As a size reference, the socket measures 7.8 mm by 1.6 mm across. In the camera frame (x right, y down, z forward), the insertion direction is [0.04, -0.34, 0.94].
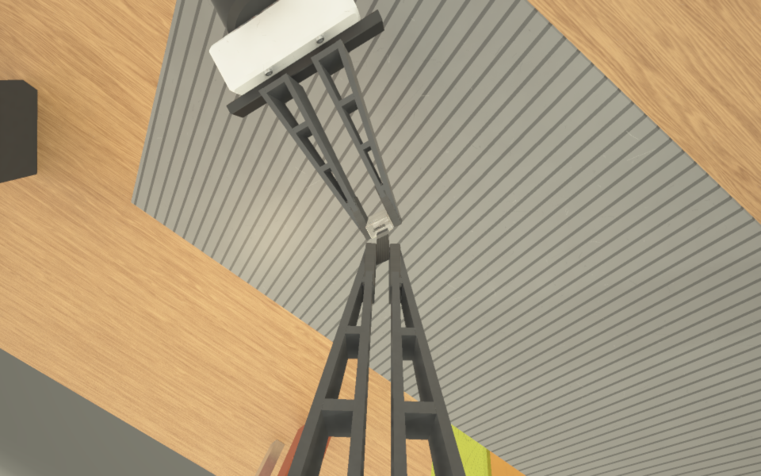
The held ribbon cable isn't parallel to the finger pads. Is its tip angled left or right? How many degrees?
1° left
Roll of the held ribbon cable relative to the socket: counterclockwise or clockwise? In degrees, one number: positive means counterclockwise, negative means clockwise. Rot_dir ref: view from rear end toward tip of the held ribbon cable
0
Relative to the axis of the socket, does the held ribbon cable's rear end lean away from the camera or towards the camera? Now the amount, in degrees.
3° away
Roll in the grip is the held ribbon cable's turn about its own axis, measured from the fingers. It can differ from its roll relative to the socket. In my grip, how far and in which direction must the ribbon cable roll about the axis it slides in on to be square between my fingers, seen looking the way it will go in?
28° clockwise
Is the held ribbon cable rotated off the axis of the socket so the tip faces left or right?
left
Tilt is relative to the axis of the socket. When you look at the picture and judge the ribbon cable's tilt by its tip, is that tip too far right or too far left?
The tip is too far left.
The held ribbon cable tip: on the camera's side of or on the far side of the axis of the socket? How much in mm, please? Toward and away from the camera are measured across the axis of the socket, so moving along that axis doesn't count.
1.5 mm to the far side
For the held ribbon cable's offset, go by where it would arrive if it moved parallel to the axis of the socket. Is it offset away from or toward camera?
Away
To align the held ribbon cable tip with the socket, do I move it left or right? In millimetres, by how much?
2.2 mm left
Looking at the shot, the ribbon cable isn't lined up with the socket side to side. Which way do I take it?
Left
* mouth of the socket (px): [379, 228]
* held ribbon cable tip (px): [382, 231]
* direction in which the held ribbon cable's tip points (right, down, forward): [0.01, -0.39, 0.92]
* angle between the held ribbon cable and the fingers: 17°
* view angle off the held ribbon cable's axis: 21°
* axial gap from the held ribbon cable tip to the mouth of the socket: 0.2 mm
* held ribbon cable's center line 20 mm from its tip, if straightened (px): [381, 242]
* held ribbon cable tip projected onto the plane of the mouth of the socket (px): [382, 231]
